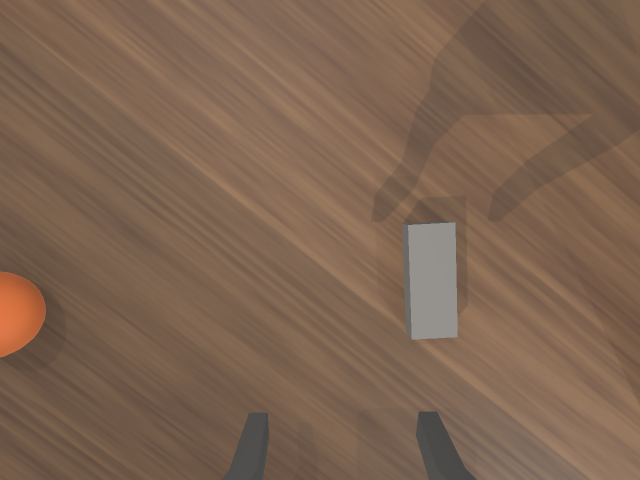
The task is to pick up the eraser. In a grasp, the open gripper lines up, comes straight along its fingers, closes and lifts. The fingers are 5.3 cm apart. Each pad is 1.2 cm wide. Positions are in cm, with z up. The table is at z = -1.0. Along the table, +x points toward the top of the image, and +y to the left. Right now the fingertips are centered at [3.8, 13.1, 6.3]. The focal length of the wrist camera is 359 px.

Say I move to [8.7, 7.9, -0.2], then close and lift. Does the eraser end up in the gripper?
Yes.

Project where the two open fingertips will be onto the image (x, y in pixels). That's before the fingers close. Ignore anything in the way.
[384, 262] and [485, 261]

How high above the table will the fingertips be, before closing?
0.8 cm
